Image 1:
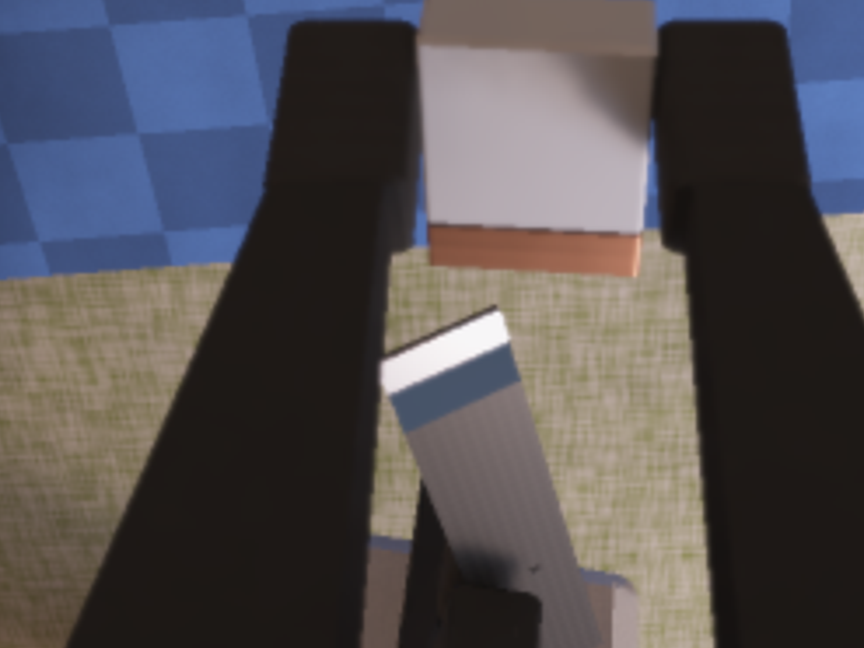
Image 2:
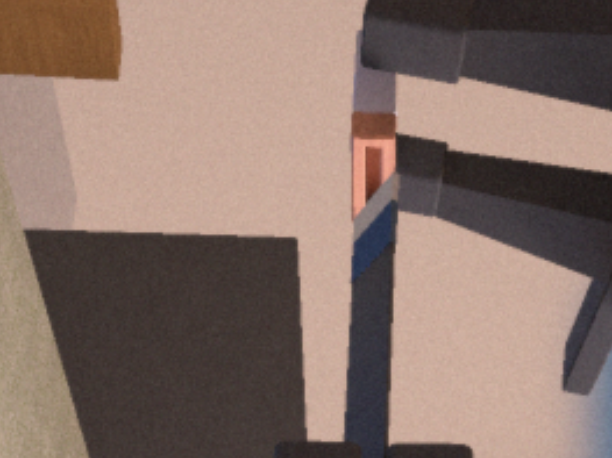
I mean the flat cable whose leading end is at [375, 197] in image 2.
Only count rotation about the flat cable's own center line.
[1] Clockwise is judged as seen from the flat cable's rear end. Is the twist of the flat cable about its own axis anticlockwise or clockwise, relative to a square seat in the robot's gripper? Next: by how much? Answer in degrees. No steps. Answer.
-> clockwise, 25 deg
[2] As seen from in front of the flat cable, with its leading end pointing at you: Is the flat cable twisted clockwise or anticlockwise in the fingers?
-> anticlockwise
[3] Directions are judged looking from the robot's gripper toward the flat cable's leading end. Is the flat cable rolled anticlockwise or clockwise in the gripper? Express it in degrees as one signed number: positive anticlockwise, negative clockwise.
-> -25
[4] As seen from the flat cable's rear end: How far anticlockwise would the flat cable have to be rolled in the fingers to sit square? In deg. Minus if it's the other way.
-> 25
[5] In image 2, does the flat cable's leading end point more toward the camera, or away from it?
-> away
